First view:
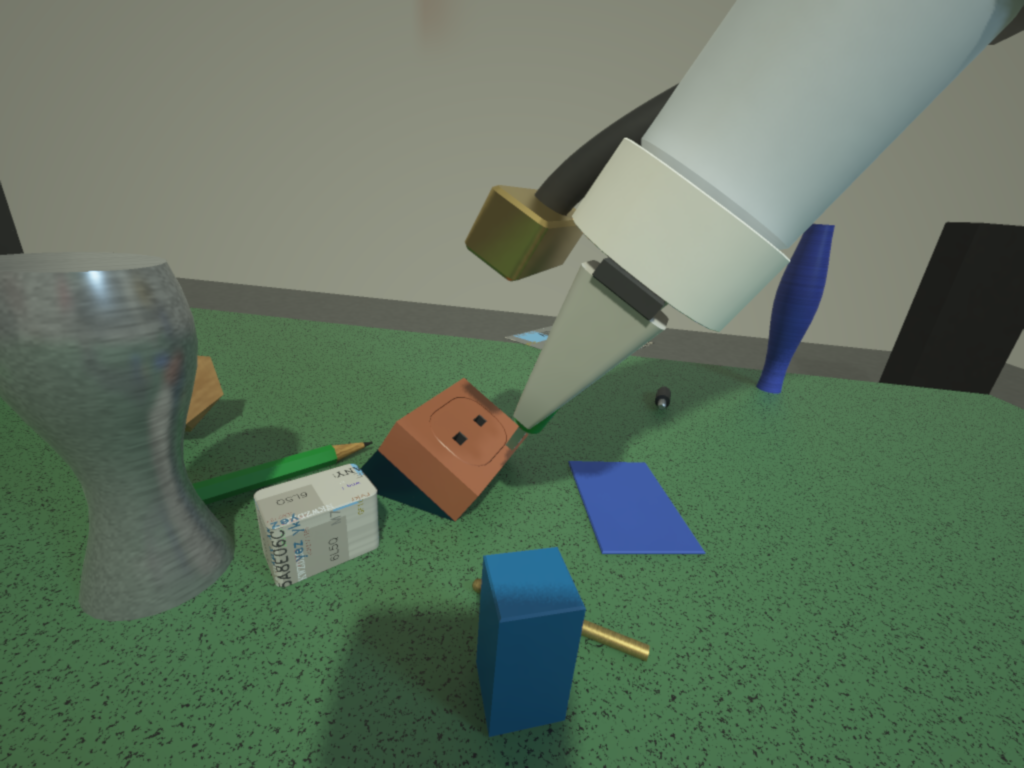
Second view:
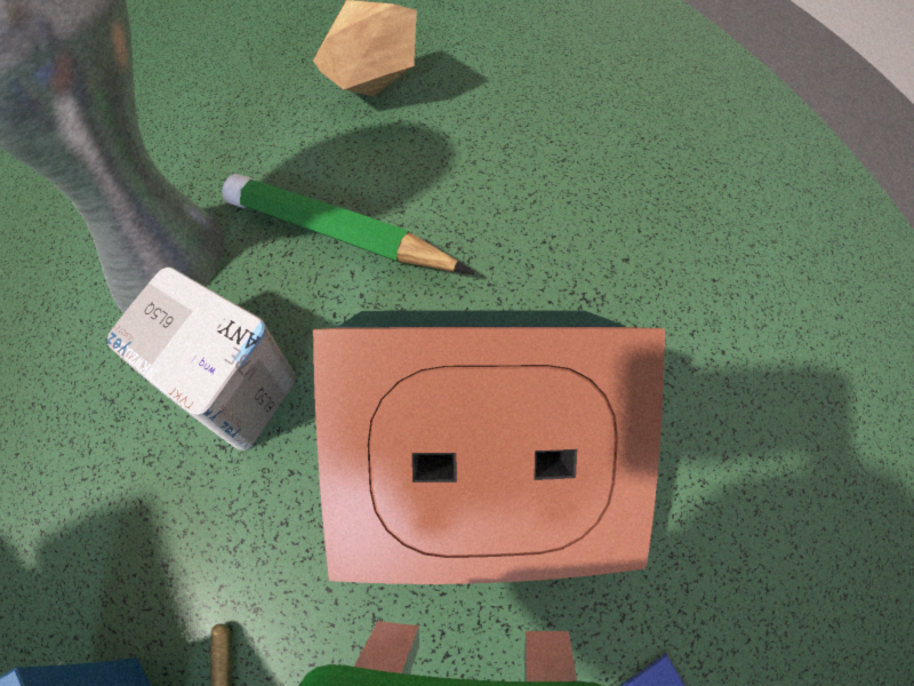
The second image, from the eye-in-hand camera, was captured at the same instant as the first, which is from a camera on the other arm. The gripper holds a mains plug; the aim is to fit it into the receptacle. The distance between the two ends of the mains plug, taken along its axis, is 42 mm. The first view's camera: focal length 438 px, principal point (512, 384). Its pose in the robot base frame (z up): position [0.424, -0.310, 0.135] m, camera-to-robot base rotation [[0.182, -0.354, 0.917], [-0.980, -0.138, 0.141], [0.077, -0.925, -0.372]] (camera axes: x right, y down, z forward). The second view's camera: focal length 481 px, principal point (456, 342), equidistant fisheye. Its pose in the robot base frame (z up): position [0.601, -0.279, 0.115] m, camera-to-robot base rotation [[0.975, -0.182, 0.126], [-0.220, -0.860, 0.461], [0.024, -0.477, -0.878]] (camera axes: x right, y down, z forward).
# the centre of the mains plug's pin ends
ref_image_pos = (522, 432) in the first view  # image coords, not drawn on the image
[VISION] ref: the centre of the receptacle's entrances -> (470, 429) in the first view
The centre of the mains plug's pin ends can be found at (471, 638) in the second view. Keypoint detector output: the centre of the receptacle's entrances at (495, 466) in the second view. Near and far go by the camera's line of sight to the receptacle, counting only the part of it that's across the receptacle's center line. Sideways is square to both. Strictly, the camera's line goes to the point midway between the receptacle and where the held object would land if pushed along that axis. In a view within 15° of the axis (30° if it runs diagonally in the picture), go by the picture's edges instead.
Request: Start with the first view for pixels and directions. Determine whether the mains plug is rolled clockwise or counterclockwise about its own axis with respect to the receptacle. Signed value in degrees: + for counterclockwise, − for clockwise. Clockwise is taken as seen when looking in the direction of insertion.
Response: -1

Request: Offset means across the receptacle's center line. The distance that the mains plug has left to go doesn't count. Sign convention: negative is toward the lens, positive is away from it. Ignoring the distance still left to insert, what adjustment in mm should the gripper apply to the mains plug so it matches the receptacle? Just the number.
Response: 7

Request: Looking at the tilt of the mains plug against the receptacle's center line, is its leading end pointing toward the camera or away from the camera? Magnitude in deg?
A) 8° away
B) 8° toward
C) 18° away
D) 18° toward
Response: A

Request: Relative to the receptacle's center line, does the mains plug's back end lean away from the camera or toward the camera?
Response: Toward

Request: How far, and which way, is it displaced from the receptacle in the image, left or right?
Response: 20 mm right

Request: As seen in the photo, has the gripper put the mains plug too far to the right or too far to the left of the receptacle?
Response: It has put it too far to the right.

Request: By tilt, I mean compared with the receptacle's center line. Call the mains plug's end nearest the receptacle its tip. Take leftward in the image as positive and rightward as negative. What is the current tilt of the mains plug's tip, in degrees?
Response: -4°

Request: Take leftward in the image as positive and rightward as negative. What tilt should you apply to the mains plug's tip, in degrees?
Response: 4°
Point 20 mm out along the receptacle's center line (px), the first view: (491, 402)
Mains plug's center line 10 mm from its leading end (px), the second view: (465, 677)
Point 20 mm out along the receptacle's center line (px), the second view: (511, 509)
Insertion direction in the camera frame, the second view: [-0.03, -0.05, 1.00]
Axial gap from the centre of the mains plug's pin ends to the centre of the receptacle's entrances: 23 mm
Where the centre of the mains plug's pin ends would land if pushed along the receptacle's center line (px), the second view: (465, 567)
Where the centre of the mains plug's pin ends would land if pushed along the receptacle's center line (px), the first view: (496, 461)
